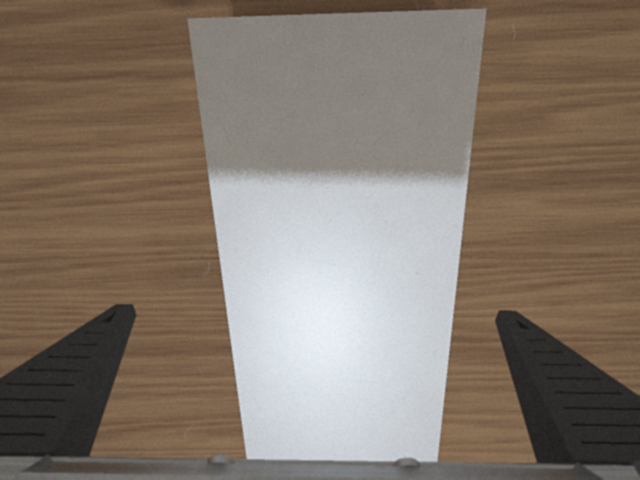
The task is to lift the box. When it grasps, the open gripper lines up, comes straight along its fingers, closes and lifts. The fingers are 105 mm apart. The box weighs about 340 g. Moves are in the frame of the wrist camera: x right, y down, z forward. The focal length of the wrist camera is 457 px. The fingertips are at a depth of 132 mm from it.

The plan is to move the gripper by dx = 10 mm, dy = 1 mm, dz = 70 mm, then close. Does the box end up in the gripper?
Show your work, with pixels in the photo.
Open fingertips: [221, 288] and [457, 292]
Their height above the table: 54 mm
Way in: clear.
The fingers overlap it by 26 mm from their tips.
Width at the pads: 88 mm
Once gripped, the pads press on it head-on.
Weight: about 340 g
Center of mass: [336, 253]
The pads can hold that.
Answer: Yes.

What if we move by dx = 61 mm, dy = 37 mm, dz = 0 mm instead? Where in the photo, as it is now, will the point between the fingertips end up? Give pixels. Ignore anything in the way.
[527, 439]

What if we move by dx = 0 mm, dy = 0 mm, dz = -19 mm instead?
[316, 324]
